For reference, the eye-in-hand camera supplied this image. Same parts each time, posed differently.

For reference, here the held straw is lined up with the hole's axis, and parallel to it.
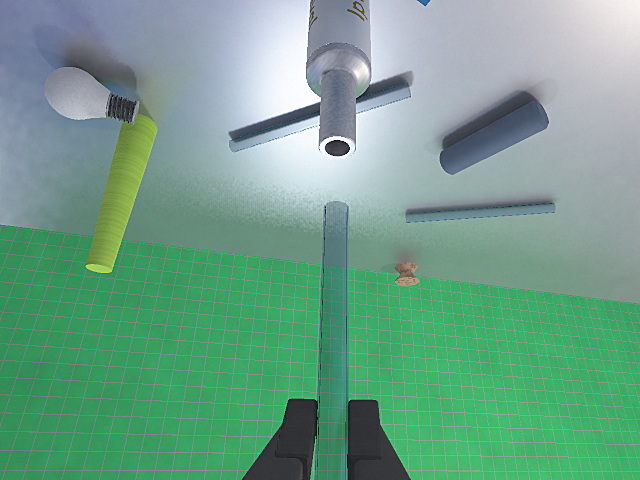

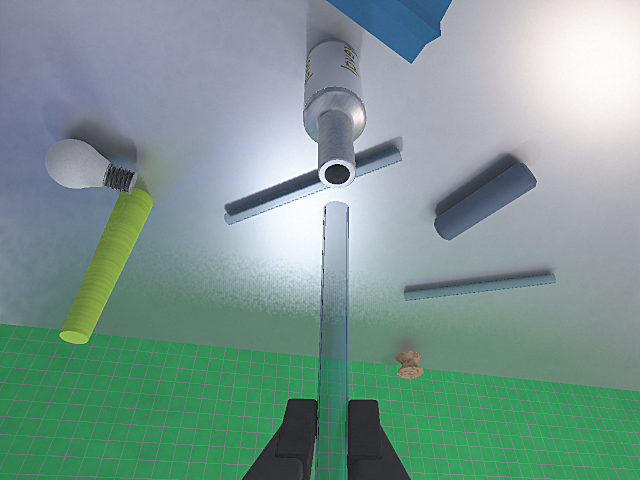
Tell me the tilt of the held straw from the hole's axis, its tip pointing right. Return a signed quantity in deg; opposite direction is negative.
3
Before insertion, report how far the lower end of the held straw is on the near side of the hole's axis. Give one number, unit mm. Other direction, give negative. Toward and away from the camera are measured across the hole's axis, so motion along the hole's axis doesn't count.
-1.9
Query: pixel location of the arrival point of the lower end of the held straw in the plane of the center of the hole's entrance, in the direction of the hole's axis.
[335, 179]
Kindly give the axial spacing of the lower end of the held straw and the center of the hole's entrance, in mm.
14.6

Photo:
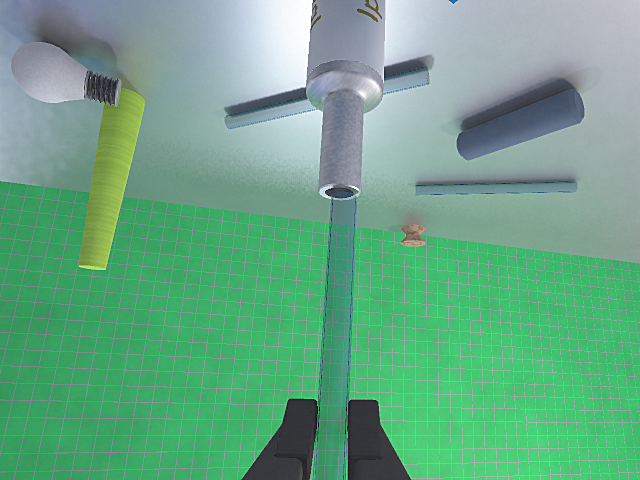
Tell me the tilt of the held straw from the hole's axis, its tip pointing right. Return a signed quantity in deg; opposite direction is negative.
0
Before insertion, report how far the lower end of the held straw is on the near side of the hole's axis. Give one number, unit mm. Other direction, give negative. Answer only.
0.1
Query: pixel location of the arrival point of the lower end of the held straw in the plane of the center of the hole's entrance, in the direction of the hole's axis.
[344, 193]
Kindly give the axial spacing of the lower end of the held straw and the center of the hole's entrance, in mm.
1.4

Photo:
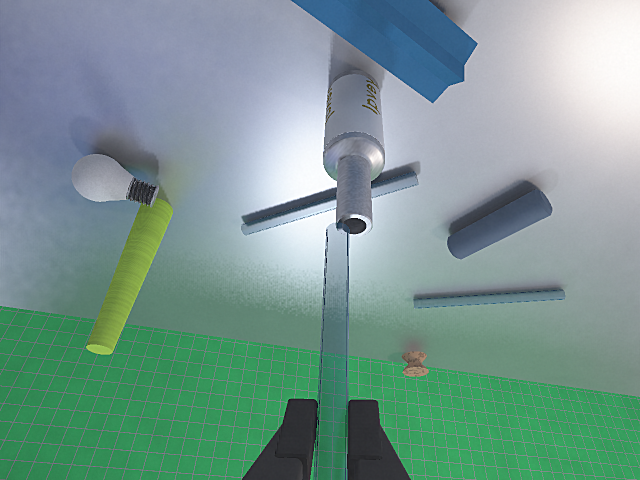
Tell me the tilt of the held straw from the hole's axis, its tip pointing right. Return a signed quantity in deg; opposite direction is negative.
0
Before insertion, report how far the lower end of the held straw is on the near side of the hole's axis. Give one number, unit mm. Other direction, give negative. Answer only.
0.2
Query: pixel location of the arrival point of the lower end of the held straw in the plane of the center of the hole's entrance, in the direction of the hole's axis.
[337, 225]
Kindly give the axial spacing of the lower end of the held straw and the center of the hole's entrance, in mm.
2.0

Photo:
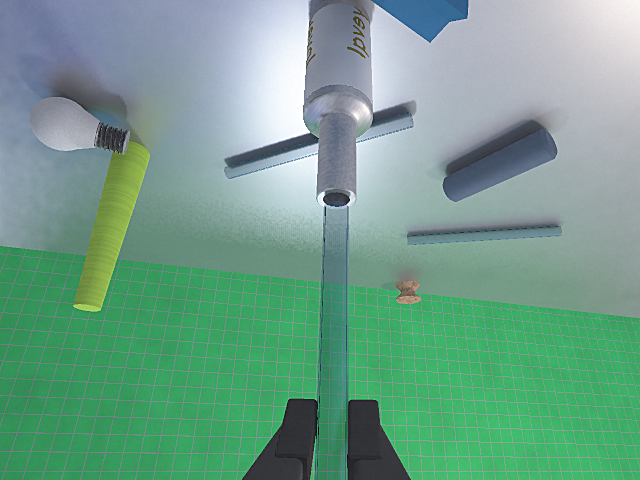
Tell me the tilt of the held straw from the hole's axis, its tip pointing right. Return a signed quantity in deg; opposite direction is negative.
0
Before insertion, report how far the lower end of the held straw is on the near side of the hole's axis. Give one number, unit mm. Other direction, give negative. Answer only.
-0.3
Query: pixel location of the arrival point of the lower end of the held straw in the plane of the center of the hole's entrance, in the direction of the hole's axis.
[336, 200]
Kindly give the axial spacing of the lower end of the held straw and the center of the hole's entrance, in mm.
2.8

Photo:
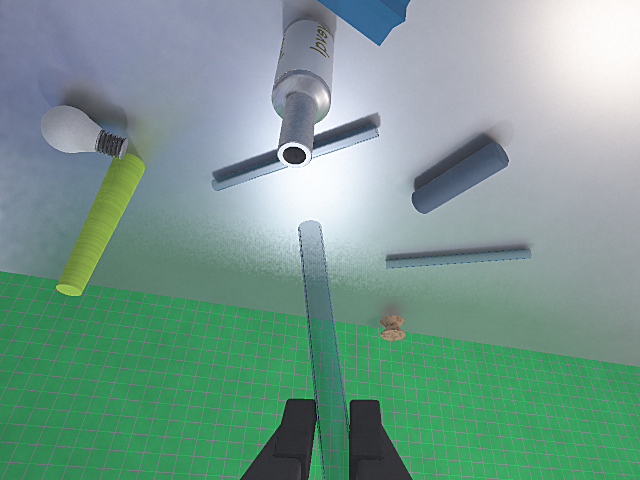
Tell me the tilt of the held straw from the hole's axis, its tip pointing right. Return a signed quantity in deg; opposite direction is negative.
-9
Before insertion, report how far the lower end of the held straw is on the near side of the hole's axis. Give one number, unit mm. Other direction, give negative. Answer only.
-6.1
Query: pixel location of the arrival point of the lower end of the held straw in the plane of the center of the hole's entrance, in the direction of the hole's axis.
[314, 170]
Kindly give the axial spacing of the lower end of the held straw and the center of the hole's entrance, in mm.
28.9

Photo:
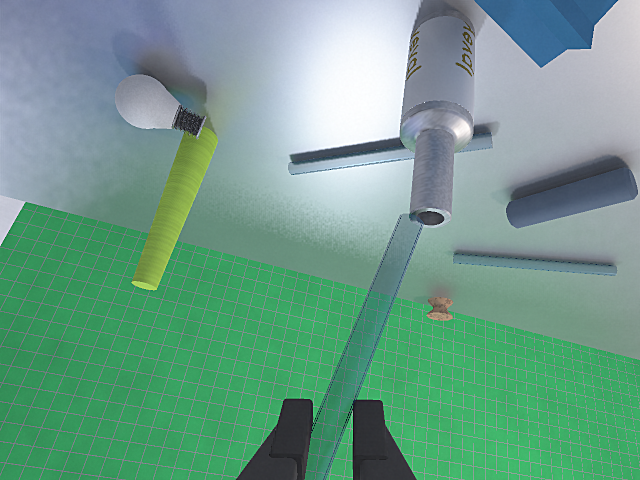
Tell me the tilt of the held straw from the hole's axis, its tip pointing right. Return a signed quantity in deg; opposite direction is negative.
14
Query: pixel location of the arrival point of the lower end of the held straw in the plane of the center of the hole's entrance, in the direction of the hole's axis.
[411, 217]
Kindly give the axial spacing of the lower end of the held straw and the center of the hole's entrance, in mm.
1.4

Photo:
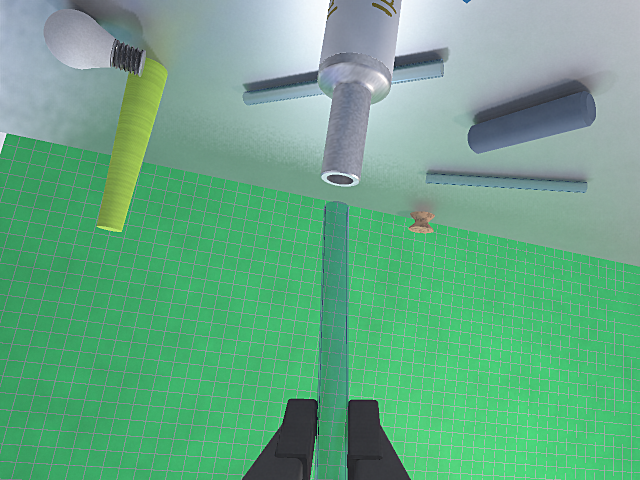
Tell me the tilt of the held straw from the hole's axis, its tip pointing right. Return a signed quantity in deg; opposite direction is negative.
-6
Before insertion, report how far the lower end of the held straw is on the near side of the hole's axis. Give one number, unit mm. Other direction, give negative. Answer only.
0.0
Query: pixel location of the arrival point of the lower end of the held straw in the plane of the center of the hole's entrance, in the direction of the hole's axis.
[340, 179]
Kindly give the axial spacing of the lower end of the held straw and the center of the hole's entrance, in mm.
9.6
